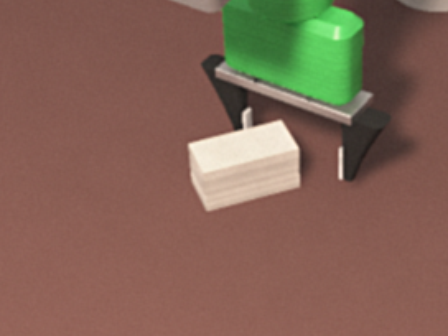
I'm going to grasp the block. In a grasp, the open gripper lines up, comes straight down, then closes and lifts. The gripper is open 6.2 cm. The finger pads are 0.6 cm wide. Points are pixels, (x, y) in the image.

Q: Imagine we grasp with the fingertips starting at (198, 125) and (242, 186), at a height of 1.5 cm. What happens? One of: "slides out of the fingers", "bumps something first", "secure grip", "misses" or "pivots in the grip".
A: secure grip
